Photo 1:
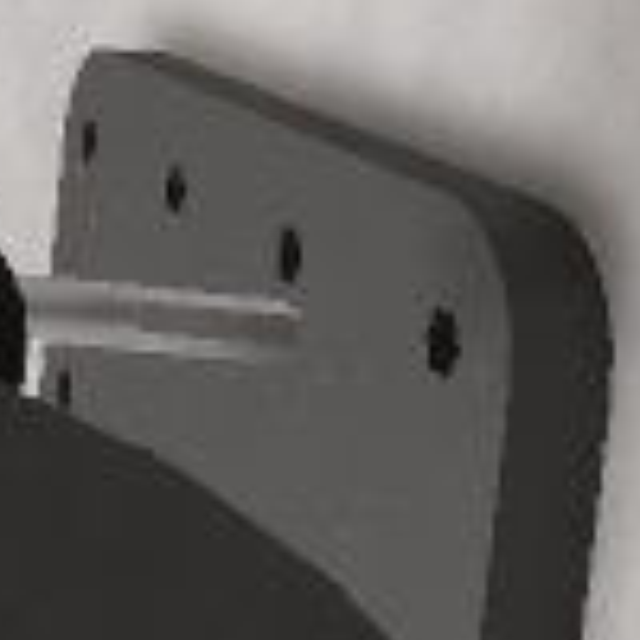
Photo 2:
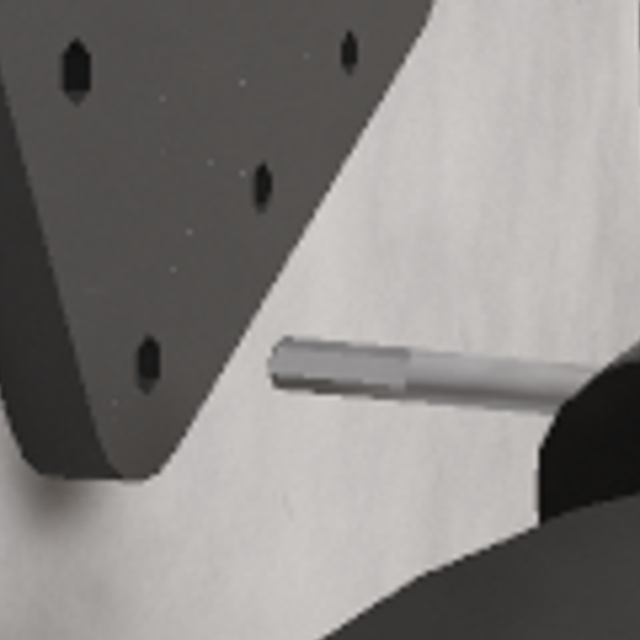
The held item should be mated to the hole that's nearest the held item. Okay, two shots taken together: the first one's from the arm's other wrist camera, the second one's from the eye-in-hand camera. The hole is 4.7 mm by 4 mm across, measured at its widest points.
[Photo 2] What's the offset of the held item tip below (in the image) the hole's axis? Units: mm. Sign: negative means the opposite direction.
-1
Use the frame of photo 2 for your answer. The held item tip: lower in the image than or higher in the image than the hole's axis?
Higher
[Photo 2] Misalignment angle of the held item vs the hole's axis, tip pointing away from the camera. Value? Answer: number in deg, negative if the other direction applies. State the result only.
-1
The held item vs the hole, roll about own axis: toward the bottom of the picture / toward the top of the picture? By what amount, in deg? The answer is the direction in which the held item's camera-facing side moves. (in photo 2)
Hard to tell from this view: probably between 26° up and 2° down. I'd look again from closer, or from another side.
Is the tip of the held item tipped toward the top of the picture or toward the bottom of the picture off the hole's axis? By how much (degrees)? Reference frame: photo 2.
Up, 3°
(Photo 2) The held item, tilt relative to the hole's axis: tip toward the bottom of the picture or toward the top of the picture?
Up
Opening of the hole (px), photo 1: (442, 342)
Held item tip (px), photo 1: (288, 333)
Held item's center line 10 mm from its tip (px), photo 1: (129, 317)
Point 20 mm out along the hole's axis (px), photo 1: (119, 323)
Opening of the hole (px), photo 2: (147, 365)
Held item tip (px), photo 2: (276, 362)
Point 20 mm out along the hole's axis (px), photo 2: (421, 378)
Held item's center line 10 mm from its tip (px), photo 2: (413, 375)
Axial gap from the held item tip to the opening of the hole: 9 mm
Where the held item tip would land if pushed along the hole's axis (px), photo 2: (151, 357)
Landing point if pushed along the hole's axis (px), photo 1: (436, 342)
